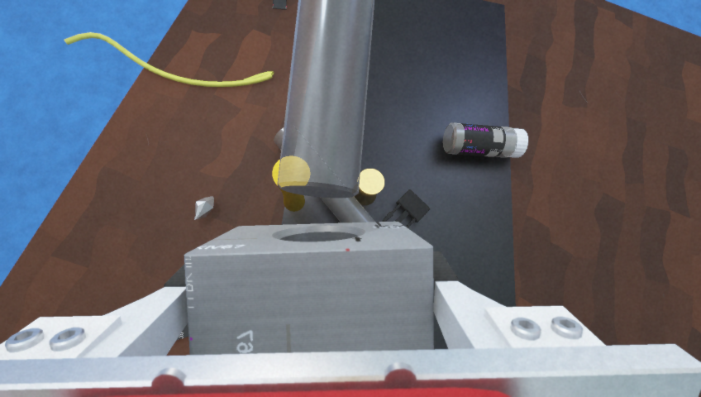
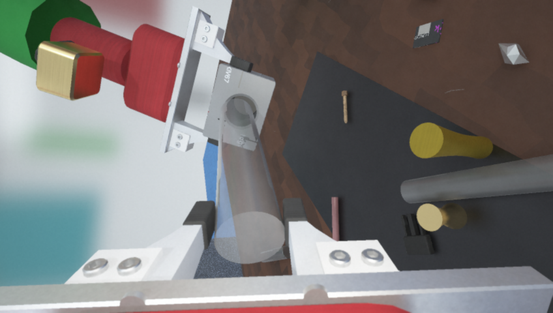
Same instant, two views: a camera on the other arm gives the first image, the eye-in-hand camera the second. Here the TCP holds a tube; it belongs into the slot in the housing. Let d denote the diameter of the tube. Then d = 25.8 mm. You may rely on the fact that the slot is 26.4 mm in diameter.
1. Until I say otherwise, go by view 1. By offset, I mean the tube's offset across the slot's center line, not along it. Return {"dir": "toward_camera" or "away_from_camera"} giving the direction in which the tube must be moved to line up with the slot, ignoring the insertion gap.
{"dir": "away_from_camera"}

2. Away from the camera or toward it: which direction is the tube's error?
Toward the camera.

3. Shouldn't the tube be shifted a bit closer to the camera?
No

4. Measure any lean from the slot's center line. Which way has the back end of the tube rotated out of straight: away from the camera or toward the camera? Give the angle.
Away from the camera, 10.7°

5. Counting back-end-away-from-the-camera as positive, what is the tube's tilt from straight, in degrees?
10.7 degrees

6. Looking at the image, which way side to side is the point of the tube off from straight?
Left

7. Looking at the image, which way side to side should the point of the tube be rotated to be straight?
Right
